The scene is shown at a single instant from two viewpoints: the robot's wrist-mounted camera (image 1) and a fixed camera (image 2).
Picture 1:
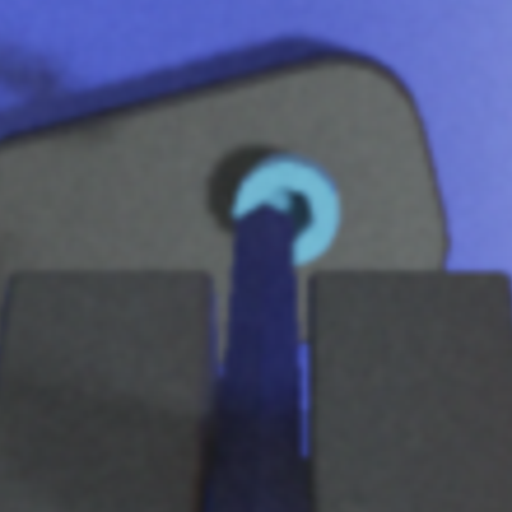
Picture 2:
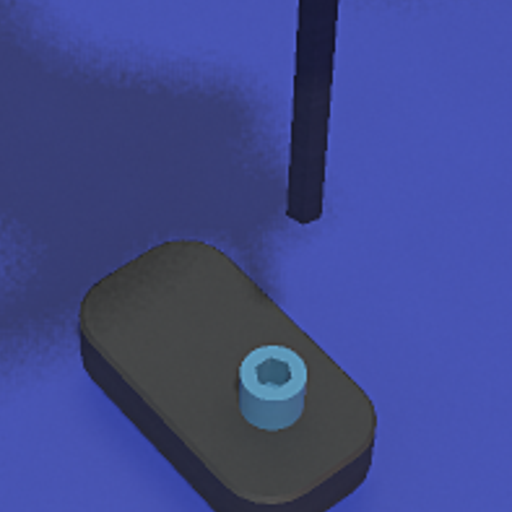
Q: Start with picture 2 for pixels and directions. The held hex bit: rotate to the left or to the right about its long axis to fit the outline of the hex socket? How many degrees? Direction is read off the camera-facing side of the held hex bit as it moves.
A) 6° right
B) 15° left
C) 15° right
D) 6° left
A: C
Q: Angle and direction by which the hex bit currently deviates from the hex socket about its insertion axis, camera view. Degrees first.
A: 15° clockwise
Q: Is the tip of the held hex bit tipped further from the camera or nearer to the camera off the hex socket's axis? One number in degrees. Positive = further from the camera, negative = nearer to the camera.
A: 2
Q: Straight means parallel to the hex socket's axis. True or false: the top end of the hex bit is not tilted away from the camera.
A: True
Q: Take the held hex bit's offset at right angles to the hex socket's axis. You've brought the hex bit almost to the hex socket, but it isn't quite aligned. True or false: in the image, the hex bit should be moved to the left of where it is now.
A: True
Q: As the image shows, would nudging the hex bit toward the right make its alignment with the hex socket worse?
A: Yes
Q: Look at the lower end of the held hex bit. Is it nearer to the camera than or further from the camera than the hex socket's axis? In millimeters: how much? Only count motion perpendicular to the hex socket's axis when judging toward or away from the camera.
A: Further, 2.2 mm
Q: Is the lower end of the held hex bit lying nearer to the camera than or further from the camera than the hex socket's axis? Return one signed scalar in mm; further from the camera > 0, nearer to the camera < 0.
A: 2.2
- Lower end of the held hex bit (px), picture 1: (264, 232)
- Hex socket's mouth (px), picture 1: (286, 214)
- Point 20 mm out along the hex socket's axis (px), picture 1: (281, 255)
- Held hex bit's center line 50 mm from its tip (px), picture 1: (261, 418)
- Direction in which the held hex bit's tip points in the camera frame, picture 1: [-0.02, -0.29, 0.96]
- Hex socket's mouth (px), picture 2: (273, 373)
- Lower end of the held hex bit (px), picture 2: (304, 210)
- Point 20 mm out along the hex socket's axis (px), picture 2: (280, 272)
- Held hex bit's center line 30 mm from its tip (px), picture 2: (317, 26)
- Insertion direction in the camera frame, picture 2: [-0.06, 0.62, 0.78]
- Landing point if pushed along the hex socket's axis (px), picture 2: (291, 359)
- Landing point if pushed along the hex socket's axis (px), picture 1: (275, 177)
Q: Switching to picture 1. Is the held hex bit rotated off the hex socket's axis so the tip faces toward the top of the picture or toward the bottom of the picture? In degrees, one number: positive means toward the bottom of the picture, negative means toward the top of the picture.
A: -1
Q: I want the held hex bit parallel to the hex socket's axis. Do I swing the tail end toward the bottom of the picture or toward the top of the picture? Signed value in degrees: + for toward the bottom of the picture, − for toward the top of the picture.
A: -1
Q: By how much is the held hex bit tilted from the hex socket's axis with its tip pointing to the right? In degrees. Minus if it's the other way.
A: -1
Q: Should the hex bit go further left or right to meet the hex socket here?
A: right
